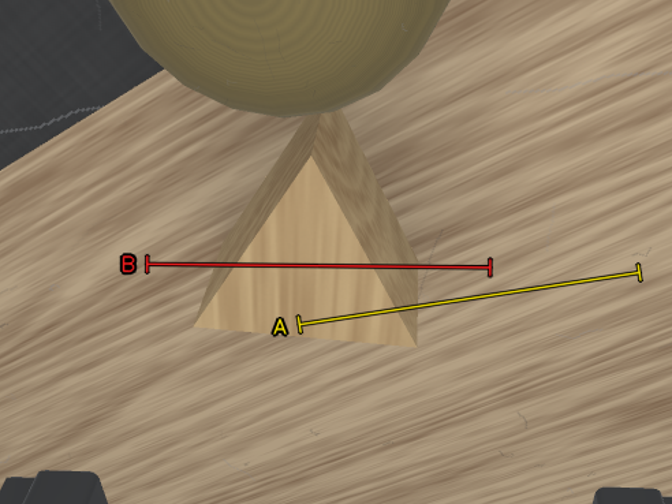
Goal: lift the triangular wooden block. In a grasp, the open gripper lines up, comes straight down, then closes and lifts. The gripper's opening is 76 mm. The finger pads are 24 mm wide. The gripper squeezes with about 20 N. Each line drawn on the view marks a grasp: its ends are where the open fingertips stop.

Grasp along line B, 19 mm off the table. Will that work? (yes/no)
yes
